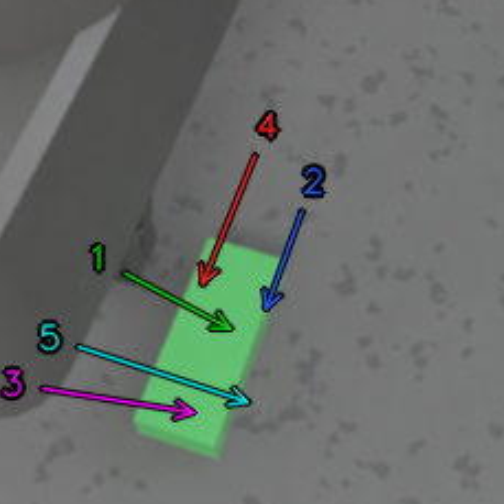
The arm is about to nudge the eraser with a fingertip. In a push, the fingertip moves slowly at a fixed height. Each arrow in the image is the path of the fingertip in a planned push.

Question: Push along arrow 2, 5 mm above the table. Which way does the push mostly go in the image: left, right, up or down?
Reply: down

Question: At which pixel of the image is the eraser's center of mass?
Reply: [213, 344]

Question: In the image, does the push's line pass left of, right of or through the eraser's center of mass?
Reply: Right of it

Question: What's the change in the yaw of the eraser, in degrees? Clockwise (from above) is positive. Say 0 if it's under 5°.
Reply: 7
